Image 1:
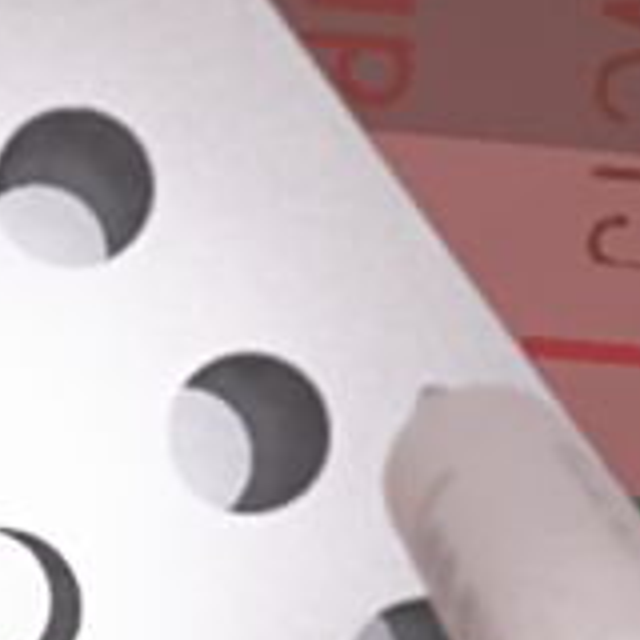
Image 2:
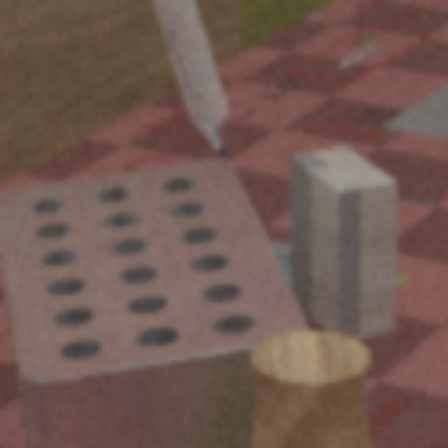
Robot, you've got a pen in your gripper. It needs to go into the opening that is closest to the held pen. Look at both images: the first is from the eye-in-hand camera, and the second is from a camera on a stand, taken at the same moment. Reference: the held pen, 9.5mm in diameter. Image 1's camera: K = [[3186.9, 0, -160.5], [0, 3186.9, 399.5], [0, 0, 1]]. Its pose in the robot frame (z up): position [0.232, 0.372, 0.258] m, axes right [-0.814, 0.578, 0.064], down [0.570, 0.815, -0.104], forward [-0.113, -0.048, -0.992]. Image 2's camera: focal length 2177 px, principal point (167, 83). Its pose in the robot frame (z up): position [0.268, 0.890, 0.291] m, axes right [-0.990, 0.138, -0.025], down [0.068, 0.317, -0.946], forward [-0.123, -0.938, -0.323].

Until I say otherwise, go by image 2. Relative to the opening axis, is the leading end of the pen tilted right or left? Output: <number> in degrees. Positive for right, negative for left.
9
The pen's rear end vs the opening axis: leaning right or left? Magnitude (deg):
Left, 9°
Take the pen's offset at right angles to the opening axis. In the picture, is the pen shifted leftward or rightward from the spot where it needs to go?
It's shifted rightward.
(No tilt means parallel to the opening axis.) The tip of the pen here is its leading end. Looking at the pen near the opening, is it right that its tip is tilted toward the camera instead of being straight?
No
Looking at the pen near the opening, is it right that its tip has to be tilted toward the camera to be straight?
Yes
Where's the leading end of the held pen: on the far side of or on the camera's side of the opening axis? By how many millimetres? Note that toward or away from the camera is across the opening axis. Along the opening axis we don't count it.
Camera's side, 2 mm
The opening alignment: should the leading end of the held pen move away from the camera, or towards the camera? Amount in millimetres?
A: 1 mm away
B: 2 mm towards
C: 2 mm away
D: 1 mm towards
C
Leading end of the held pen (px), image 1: (428, 393)
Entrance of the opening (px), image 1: (249, 432)
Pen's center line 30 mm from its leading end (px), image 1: (551, 591)
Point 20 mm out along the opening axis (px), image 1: (290, 418)
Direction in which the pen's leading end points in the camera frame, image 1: [0.00, -0.29, 0.96]
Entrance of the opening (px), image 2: (221, 292)
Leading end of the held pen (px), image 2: (223, 156)
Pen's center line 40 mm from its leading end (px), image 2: (183, 32)
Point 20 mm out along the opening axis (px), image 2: (213, 222)
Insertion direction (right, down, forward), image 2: [0.11, 0.94, 0.33]
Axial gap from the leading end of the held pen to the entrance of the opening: 39 mm
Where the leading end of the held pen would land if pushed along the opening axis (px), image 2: (238, 294)
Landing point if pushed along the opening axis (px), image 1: (323, 426)
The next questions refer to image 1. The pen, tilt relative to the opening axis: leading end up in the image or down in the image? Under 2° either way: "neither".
Up
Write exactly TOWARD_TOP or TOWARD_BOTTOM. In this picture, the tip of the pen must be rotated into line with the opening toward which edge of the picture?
TOWARD_BOTTOM
